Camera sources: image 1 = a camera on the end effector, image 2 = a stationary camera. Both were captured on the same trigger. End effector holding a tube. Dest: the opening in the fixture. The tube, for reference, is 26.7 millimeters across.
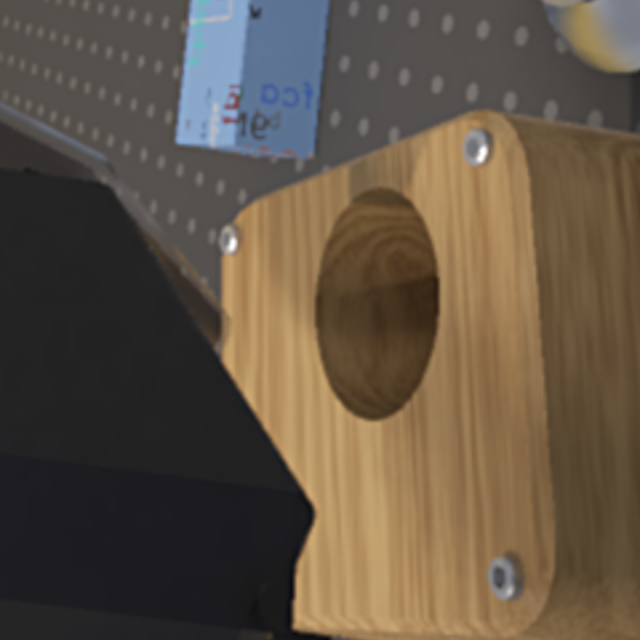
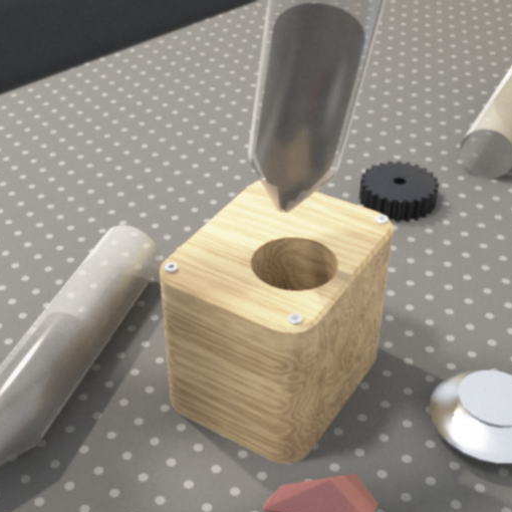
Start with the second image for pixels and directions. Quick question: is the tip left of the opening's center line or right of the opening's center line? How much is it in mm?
left, 4 mm
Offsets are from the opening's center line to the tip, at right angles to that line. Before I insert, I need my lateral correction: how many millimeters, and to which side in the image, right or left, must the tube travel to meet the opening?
4 mm, right
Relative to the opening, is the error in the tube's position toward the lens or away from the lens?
Away from the lens
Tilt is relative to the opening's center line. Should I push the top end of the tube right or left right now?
Left
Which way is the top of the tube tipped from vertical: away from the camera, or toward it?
toward
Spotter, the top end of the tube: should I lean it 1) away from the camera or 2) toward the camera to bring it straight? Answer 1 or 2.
1
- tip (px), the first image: [211, 335]
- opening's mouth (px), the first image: [373, 302]
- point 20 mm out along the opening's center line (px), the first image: [212, 276]
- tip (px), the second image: [284, 204]
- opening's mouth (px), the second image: [294, 262]
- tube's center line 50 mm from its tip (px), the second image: [307, 90]
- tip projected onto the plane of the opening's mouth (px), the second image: [282, 250]
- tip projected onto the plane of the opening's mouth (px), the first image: [360, 358]
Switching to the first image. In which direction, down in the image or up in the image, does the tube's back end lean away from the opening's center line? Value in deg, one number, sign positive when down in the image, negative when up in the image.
-16.4
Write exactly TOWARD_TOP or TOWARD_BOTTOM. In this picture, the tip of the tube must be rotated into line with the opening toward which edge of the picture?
TOWARD_TOP
